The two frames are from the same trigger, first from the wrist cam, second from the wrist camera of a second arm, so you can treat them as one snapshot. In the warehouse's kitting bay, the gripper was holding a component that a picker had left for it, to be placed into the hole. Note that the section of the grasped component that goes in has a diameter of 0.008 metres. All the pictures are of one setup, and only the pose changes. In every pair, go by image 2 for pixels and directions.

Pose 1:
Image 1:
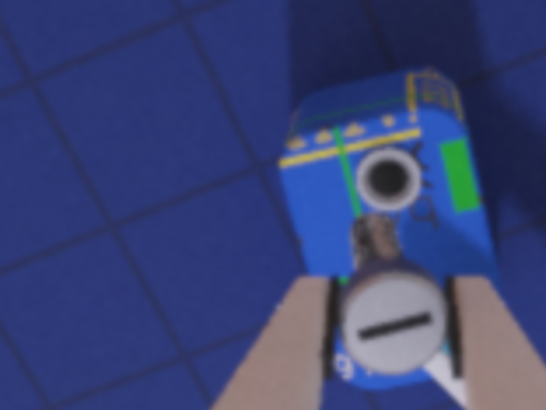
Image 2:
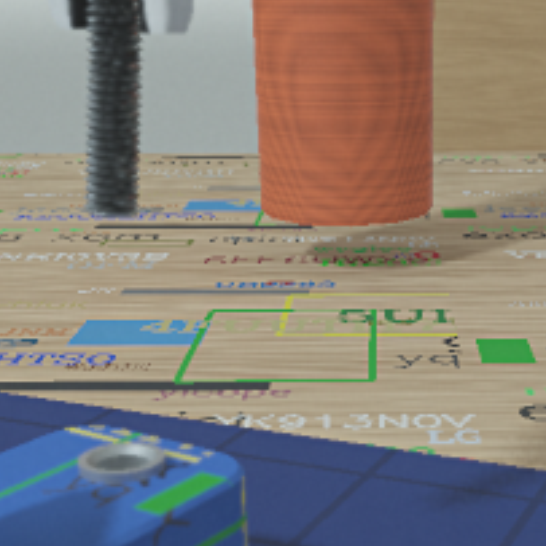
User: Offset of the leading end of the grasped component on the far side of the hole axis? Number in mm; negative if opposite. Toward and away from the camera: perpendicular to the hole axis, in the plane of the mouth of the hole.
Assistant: +4.2

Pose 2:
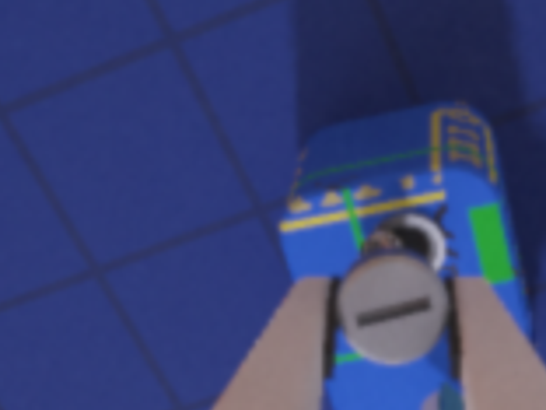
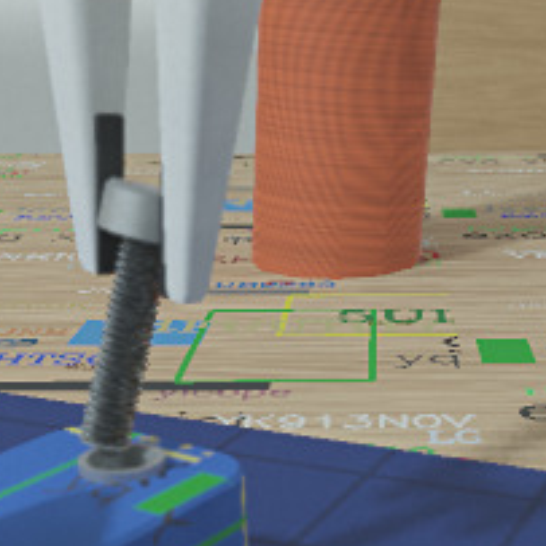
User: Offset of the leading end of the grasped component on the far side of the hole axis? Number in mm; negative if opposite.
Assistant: +3.5

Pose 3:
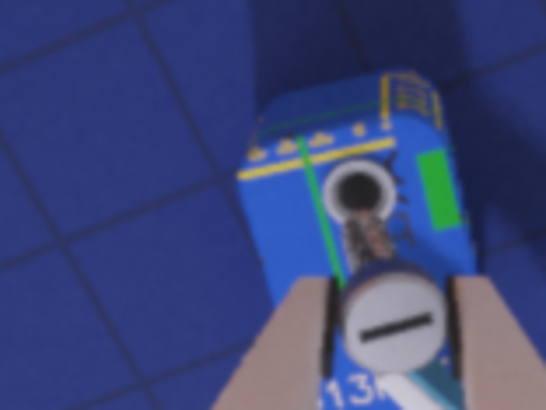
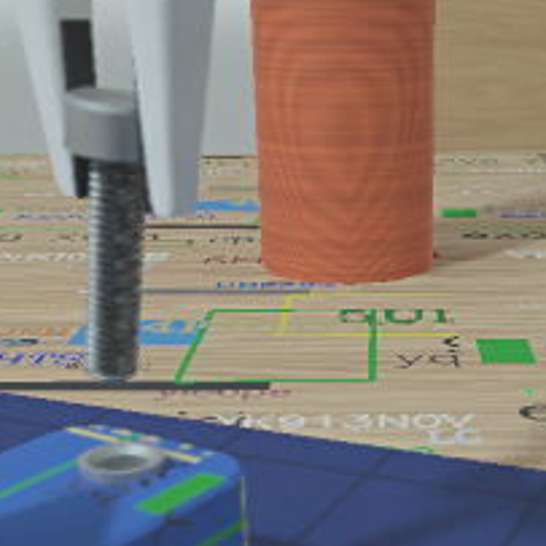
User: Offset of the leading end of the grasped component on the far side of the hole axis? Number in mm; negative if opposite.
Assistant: -1.5

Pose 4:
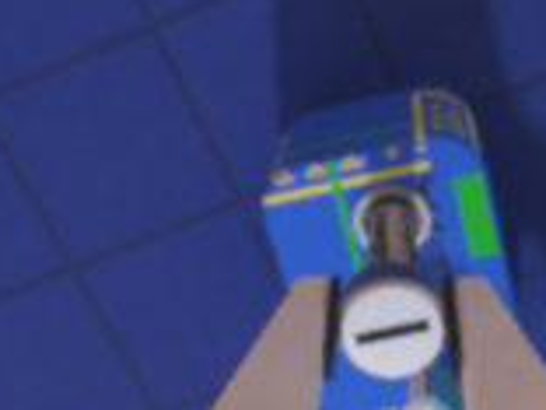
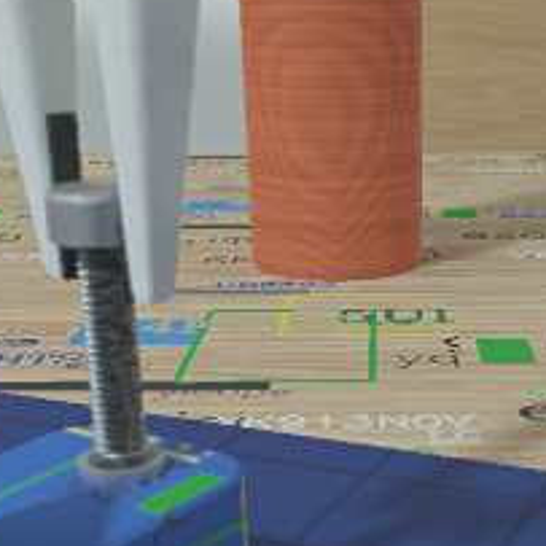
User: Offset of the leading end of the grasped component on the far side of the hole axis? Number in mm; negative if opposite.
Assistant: 0.0
